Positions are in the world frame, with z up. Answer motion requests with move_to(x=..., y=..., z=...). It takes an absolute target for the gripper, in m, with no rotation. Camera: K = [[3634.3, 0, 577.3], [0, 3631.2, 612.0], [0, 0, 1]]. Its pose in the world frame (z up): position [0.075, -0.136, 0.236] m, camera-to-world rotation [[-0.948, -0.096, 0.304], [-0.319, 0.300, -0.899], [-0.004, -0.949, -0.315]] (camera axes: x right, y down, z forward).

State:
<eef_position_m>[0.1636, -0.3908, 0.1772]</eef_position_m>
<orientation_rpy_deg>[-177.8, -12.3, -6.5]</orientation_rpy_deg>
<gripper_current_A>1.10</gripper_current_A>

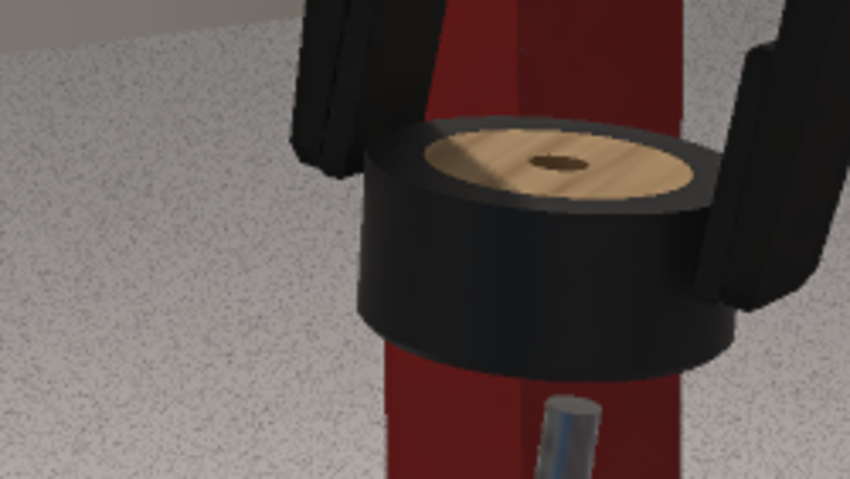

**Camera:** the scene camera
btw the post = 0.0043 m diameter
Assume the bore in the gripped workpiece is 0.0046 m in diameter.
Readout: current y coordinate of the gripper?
-0.3908

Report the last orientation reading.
[-177.8, -12.3, -6.5]

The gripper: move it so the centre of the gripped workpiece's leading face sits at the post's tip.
move_to(x=0.1619, y=-0.3926, z=0.1708)
